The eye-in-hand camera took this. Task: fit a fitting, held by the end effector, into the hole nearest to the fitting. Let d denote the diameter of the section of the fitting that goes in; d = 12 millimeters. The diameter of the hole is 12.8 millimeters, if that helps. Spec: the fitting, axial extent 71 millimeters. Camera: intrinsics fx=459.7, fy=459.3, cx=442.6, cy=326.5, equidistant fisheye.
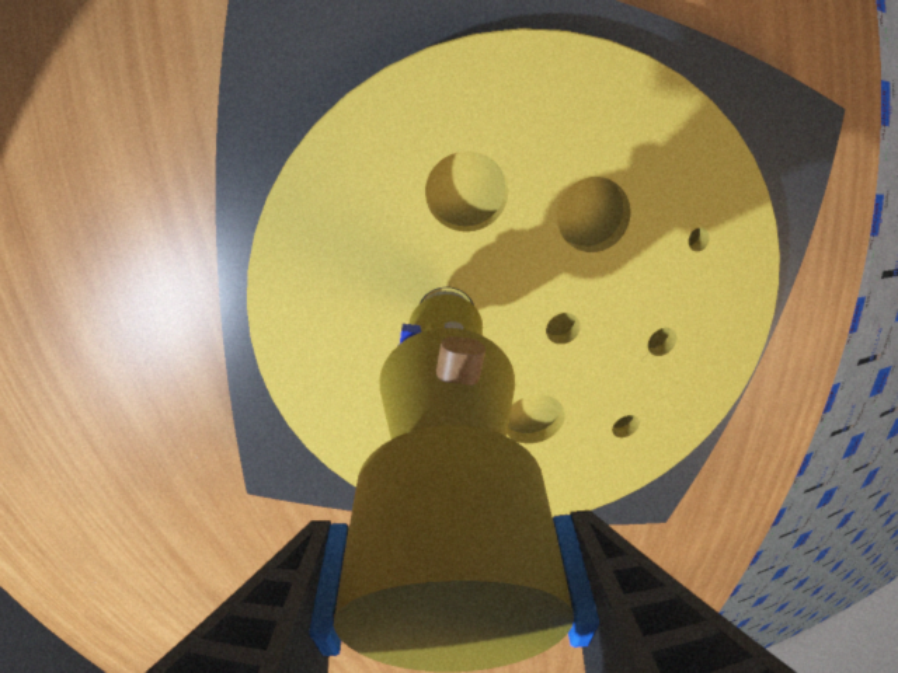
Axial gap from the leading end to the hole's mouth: 6.7 mm
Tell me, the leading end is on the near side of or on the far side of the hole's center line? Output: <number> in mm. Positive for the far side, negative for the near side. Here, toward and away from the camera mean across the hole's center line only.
-3.2
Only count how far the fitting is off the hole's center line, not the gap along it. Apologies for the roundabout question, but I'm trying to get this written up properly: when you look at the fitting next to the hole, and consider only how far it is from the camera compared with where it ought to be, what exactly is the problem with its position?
It's too close to the camera
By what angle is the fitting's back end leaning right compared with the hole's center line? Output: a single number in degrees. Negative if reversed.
0
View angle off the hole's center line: 27°
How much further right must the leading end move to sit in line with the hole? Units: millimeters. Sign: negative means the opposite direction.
0.2
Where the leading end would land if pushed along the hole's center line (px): (444, 301)
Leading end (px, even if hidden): (445, 314)
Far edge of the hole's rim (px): (447, 337)
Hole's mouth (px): (446, 313)
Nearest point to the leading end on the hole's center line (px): (446, 327)
